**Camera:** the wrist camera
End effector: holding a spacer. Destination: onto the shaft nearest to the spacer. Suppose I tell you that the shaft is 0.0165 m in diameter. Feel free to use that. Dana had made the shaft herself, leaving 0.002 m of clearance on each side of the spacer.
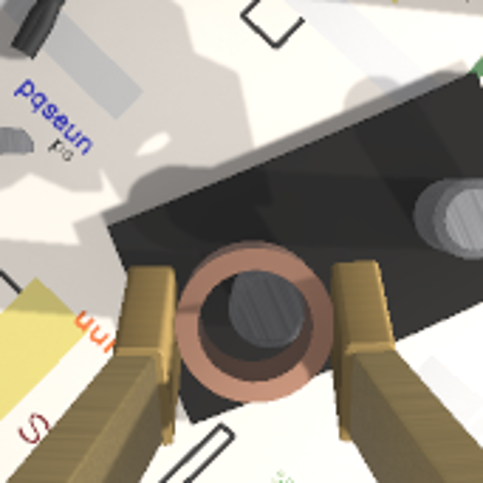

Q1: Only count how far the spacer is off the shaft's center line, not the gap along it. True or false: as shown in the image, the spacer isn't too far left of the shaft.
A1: False
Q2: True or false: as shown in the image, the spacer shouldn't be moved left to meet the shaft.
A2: True
